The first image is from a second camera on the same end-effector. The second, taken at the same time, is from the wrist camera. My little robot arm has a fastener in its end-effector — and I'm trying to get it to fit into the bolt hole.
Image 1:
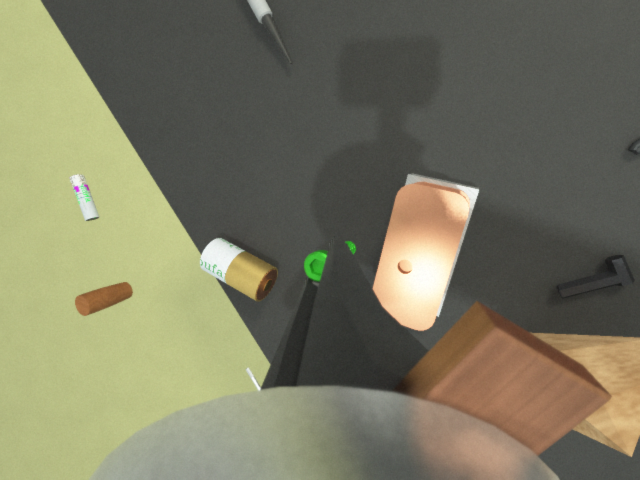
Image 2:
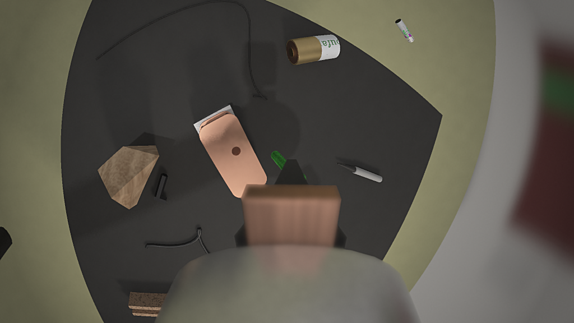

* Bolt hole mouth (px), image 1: [405, 266]
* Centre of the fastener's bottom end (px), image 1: [349, 248]
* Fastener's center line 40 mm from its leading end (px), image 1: [325, 262]
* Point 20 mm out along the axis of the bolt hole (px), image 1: [398, 276]
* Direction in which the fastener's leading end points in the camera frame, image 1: [0.33, -0.13, 0.93]
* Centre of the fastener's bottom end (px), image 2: [275, 154]
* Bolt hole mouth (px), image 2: [236, 151]
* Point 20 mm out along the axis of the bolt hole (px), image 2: [239, 157]
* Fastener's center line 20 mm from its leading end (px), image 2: [283, 163]
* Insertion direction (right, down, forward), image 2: [-0.39, -0.31, 0.87]
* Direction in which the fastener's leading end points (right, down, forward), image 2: [-0.36, -0.39, 0.85]
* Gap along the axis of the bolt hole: 30 mm
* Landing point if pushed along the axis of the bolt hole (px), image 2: [265, 146]
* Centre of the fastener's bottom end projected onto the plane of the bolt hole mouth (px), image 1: [365, 237]
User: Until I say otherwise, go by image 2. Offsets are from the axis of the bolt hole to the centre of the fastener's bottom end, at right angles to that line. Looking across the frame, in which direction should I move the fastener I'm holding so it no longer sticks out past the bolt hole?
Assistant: To the left.
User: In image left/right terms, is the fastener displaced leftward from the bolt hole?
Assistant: No
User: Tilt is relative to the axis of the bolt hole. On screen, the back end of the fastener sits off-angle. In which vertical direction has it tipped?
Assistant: Down
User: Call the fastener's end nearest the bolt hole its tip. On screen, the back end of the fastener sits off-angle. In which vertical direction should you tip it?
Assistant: Up
